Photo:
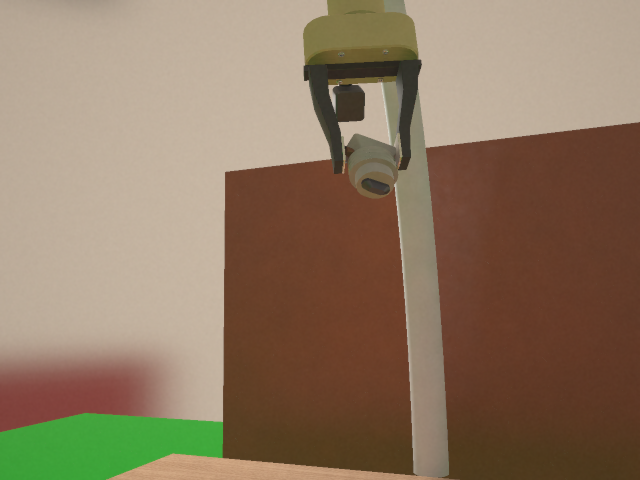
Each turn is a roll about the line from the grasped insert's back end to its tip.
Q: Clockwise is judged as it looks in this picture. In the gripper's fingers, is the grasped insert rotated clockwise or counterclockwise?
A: clockwise
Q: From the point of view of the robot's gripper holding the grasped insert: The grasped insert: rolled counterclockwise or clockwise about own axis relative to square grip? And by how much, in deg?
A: 27 degrees counterclockwise
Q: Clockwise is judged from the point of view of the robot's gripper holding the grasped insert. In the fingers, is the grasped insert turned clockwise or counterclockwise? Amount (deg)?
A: 27 degrees counterclockwise
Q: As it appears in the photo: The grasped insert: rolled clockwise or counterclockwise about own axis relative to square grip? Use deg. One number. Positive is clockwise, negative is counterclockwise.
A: 27
